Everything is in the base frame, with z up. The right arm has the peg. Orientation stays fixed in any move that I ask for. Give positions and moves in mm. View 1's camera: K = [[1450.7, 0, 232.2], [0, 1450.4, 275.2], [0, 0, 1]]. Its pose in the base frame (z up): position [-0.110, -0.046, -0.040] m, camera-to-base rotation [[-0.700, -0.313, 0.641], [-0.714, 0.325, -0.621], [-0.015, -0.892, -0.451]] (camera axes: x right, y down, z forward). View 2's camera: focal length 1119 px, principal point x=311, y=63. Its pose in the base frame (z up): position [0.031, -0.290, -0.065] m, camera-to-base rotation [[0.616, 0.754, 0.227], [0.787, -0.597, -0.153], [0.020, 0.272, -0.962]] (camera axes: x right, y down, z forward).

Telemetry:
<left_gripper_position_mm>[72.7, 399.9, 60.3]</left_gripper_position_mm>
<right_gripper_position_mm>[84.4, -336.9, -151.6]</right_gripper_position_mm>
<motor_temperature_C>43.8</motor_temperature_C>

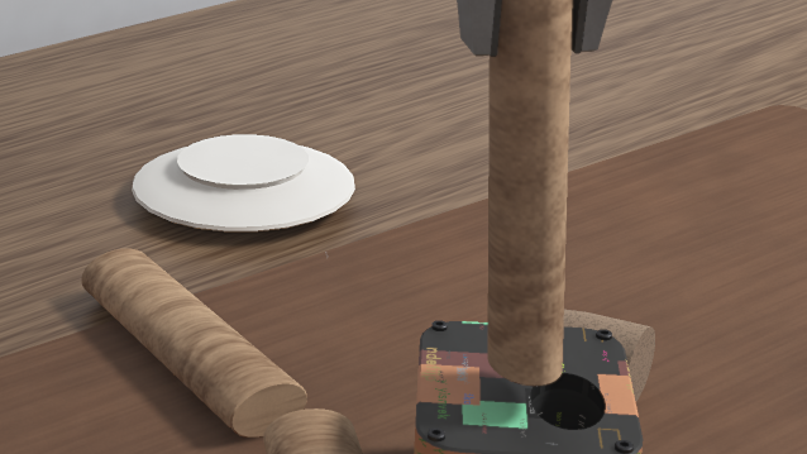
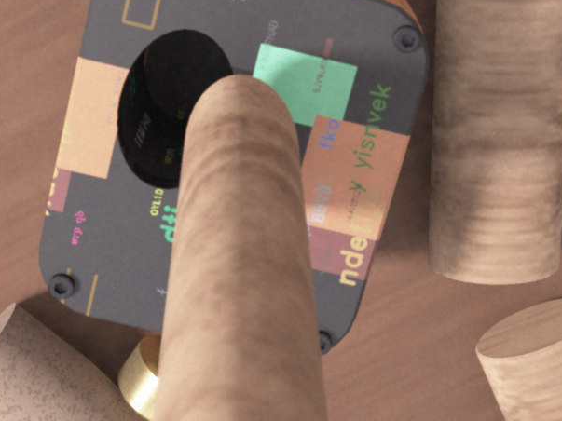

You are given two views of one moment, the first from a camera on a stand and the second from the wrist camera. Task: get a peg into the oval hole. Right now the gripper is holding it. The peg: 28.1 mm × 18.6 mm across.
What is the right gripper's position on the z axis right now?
-151.6
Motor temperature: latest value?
43.8 C
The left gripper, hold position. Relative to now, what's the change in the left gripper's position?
[0.0, 0.0, 0.0]
